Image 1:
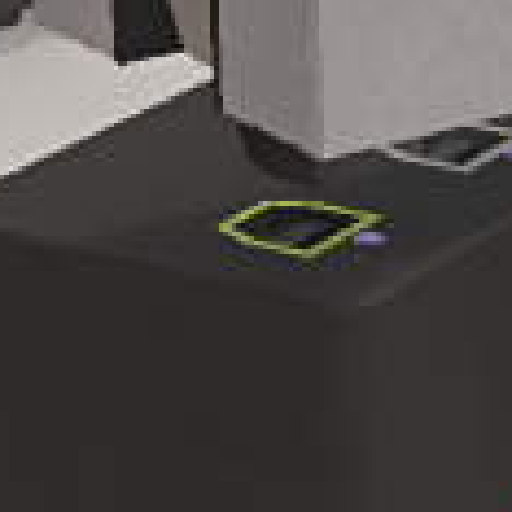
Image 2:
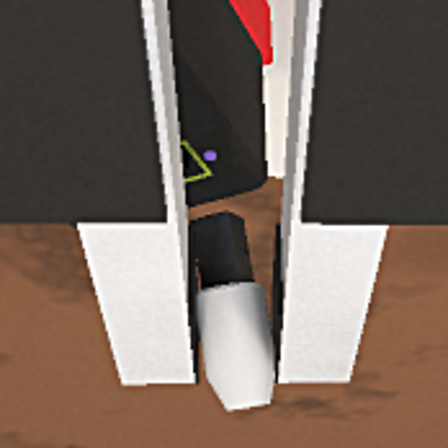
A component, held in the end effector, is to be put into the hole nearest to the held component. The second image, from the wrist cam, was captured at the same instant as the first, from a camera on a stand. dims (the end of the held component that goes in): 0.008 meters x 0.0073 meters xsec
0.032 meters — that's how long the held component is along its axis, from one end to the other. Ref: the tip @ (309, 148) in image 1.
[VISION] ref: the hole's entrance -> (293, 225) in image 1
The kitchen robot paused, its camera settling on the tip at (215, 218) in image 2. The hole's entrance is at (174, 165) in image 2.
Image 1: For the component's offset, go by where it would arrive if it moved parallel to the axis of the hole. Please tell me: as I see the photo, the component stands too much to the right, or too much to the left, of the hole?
Too much to the right
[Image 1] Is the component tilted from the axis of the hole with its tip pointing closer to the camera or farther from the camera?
Farther
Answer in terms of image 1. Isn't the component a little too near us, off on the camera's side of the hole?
Yes
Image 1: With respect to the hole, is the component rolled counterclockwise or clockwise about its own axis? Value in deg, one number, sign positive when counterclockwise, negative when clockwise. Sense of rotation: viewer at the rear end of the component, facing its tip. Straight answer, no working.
-4
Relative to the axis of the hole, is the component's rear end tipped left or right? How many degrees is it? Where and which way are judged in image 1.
Left, 13 degrees
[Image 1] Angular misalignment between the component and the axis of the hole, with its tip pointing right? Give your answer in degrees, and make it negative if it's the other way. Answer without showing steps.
13
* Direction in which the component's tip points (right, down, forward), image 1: [0.25, 0.83, 0.49]
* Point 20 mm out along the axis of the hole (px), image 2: (175, 270)
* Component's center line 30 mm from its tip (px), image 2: (246, 395)
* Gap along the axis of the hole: 8.6 mm
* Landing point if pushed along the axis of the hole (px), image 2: (214, 174)
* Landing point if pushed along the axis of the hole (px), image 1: (310, 259)
